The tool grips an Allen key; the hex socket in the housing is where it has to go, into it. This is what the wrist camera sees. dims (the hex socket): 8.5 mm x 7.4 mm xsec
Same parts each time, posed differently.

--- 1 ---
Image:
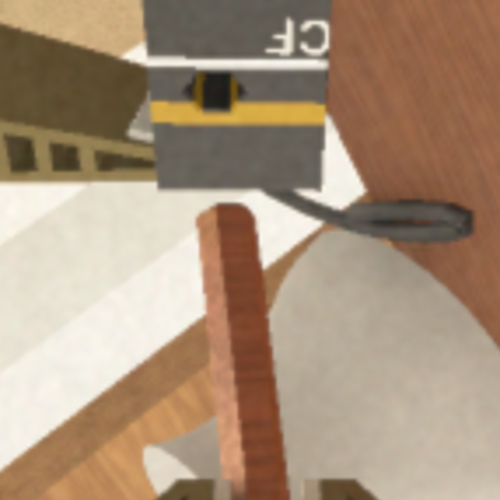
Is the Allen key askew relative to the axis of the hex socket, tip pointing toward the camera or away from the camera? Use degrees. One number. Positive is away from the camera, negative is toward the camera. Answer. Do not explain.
-18
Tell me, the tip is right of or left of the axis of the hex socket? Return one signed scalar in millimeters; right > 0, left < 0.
2

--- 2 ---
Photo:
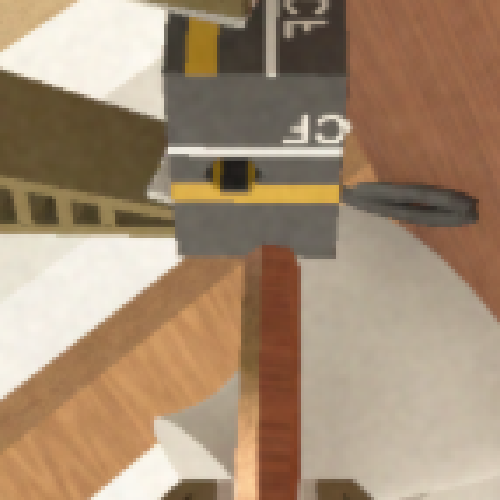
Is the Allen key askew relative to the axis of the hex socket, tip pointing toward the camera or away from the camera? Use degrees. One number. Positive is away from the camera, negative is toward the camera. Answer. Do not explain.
4
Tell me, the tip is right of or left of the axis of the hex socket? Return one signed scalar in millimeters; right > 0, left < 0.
6

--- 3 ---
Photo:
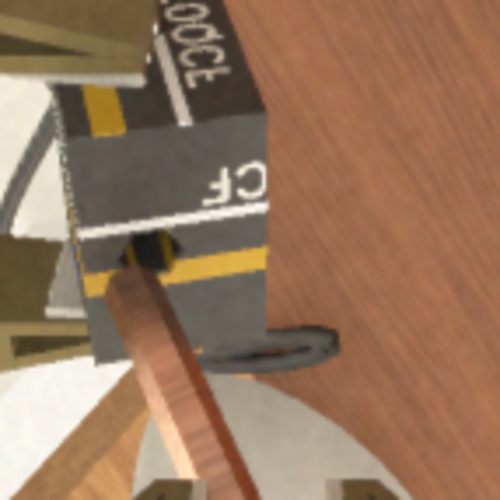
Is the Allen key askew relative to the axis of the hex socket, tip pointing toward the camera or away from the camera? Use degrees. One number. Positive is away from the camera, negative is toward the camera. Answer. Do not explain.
-5
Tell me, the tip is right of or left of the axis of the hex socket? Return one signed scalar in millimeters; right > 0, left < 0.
-4

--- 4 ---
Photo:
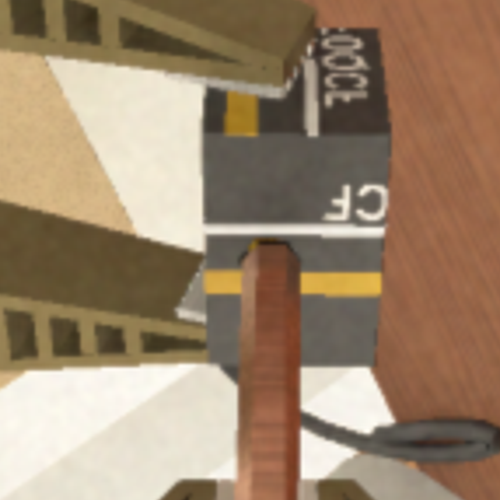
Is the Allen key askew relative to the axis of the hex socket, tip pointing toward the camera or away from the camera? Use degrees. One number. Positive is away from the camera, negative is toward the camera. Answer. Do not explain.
-12
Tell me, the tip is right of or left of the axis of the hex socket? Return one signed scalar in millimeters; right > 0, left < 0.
0

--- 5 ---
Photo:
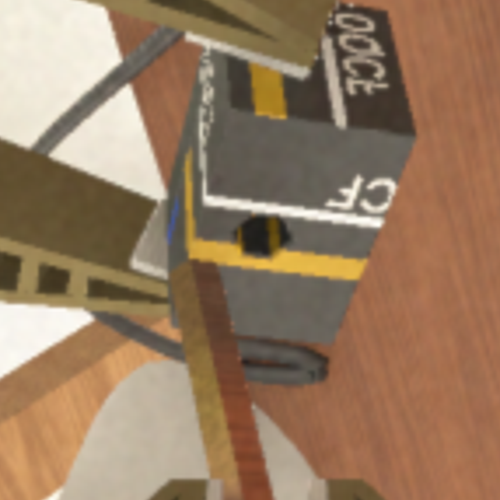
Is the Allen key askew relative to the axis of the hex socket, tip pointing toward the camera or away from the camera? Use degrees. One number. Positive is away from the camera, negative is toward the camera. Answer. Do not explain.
-2
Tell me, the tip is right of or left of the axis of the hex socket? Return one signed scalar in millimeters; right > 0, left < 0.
-10

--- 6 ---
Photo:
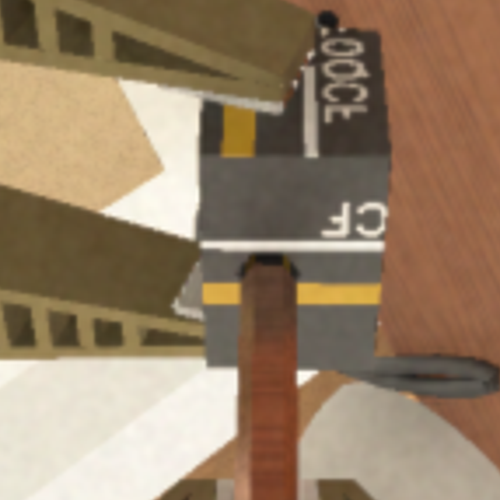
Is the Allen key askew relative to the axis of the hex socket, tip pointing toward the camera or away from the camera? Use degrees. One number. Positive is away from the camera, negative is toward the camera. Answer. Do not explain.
0
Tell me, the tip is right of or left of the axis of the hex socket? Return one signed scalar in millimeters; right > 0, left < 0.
0

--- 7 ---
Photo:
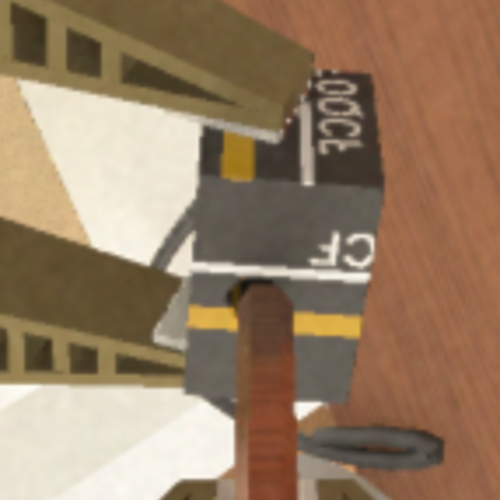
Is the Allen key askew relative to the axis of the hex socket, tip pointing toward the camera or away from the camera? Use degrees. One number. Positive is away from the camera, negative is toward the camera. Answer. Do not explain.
2
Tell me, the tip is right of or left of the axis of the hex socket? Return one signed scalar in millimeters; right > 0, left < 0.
2
